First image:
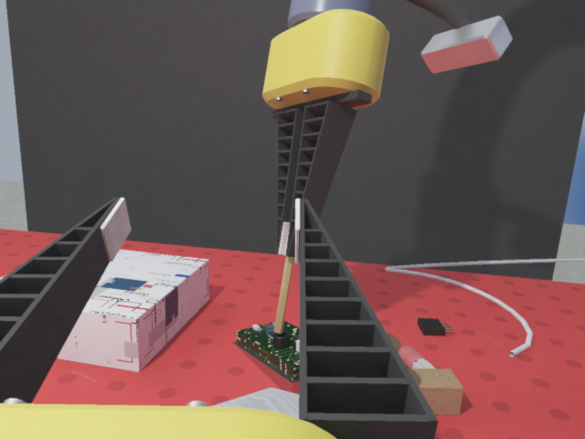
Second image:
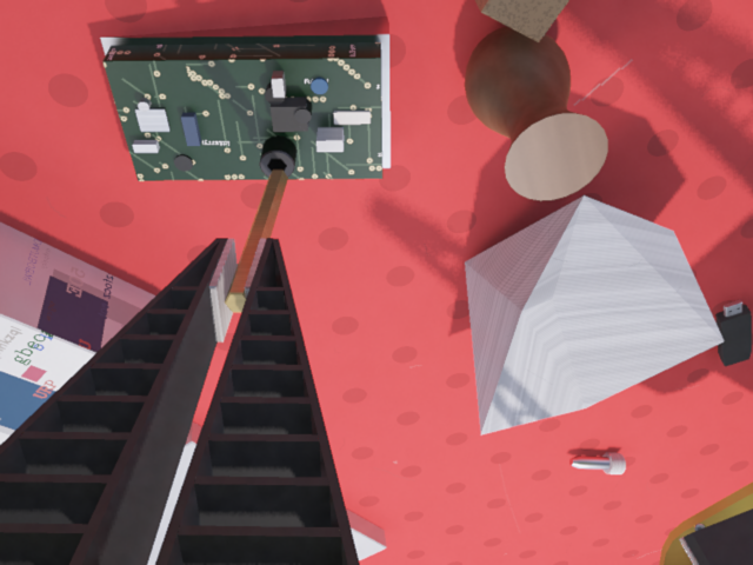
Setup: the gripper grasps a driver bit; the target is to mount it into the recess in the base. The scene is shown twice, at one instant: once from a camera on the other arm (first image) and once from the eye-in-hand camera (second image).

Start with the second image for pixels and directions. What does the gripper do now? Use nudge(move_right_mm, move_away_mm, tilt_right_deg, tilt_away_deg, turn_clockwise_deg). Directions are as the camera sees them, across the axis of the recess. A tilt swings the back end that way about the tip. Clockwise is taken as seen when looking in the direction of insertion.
nudge(-1.1, -2.5, 4, 13, 0)
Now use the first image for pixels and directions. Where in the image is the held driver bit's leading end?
[278, 332]
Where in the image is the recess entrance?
[281, 335]
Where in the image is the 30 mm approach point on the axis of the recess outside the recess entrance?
[279, 293]
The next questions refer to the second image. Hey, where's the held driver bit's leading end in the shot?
[278, 177]
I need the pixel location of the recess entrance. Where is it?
[277, 165]
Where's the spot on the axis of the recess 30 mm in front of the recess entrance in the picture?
[266, 229]
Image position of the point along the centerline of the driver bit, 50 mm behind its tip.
[253, 255]
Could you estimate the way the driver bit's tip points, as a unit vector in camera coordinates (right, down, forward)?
[0.02, -0.51, 0.86]
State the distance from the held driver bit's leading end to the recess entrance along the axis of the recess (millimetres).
2 mm
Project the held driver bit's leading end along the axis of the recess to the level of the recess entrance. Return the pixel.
[279, 172]
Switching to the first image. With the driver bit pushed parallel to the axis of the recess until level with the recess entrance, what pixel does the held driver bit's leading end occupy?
[278, 336]
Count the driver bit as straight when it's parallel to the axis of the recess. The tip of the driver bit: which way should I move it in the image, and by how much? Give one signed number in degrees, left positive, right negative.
-11.4°
